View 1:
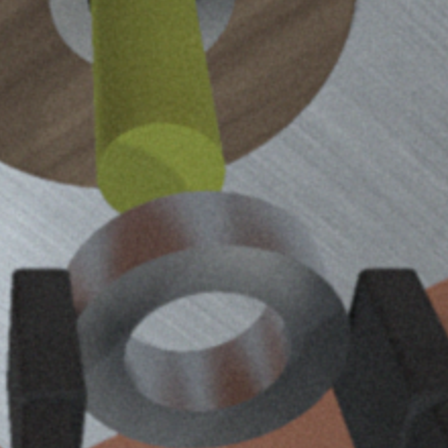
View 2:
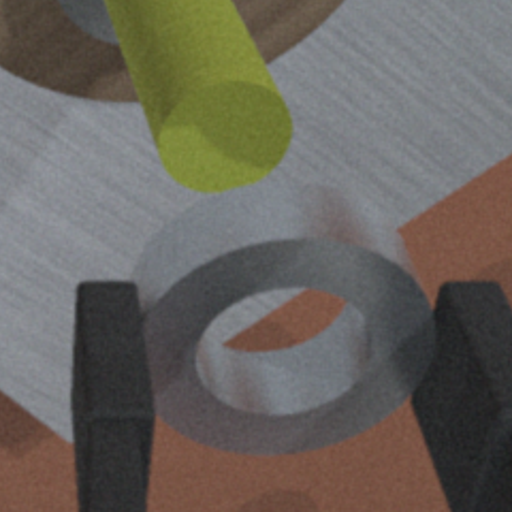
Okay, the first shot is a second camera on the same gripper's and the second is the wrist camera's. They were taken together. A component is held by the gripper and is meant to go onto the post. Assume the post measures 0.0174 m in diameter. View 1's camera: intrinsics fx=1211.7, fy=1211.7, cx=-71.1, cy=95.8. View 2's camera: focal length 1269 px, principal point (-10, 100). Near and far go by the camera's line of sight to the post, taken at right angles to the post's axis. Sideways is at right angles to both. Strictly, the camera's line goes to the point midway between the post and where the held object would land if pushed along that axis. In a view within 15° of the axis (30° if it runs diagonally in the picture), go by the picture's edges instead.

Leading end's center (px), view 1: (191, 294)
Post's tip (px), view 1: (160, 175)
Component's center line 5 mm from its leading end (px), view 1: (199, 325)
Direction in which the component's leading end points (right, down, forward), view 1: [0.00, -0.55, 0.83]
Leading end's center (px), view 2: (267, 292)
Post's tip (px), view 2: (225, 138)
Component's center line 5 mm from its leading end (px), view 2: (275, 323)
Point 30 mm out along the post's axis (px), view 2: (295, 297)
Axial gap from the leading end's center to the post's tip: 26.2 mm
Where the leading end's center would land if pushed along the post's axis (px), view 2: (211, 155)
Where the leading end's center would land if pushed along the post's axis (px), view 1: (175, 161)

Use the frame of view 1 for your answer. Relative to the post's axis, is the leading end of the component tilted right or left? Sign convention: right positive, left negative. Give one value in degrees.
-5

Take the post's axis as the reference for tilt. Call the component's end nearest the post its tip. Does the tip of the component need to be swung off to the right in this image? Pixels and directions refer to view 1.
Yes.

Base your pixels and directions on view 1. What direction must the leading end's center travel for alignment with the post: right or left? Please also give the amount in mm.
2.1 mm left

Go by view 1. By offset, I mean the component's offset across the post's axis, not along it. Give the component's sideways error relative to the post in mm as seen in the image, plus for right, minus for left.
+2.1 mm

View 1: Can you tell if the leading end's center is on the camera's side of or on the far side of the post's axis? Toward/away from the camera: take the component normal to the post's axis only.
Camera's side

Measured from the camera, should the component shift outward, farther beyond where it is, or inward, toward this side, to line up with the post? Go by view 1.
Outward

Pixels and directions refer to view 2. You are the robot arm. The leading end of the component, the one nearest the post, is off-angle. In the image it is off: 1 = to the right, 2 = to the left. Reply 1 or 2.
1

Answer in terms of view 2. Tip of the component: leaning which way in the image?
Right
